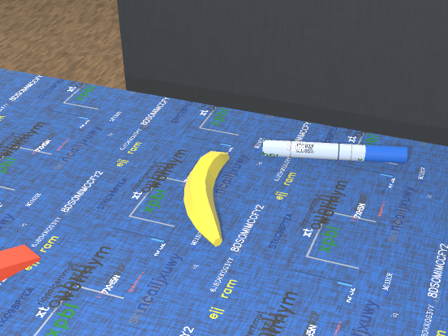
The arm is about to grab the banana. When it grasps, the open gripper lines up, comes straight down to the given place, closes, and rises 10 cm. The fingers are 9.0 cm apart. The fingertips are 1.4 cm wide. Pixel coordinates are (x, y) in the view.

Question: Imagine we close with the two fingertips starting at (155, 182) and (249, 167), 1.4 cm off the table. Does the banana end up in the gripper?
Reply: No.
